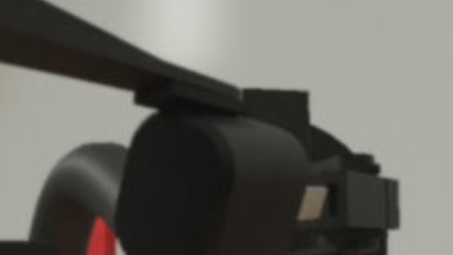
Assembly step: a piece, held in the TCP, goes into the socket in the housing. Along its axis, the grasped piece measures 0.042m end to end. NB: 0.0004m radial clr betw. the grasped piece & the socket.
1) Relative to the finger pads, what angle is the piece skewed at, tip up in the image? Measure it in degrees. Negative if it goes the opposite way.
7
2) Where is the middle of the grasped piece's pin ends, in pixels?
(295, 192)
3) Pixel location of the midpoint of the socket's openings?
(308, 201)
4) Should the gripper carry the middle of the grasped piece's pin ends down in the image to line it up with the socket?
Yes
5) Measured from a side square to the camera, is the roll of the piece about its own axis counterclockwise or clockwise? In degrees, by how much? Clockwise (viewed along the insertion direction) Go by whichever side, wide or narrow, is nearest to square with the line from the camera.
20 degrees clockwise
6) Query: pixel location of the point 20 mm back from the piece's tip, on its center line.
(240, 194)
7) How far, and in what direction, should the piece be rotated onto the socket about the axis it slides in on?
23 degrees counterclockwise
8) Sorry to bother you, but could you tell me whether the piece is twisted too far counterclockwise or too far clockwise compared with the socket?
Clockwise
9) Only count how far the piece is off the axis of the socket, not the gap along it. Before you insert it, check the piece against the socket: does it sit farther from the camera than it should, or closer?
Closer
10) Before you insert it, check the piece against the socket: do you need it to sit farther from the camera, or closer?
Farther
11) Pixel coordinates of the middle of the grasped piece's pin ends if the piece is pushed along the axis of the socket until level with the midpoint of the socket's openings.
(315, 195)
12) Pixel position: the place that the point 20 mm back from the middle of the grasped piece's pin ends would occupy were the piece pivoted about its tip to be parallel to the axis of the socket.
(233, 185)
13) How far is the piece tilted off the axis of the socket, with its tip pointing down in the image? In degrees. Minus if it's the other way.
-4
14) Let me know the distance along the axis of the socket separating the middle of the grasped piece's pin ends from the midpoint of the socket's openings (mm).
7.5
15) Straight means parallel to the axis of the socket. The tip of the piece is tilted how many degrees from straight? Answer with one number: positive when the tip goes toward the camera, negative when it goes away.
-5°
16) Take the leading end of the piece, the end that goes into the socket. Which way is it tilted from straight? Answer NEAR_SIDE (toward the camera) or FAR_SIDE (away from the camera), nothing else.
FAR_SIDE
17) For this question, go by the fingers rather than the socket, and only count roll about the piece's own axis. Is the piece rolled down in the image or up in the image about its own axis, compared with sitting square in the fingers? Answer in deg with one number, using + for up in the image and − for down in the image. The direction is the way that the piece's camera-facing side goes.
-23
